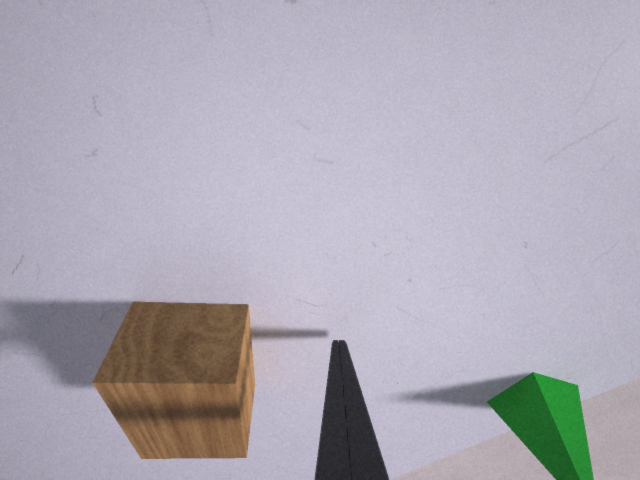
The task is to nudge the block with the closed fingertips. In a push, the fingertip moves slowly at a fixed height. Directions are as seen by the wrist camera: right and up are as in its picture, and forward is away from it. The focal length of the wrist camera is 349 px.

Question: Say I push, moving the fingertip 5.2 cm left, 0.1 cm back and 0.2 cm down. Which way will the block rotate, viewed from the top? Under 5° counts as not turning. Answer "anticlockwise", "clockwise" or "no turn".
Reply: anticlockwise

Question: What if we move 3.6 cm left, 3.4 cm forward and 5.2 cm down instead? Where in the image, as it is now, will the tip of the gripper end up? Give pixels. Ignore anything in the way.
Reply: (257, 431)
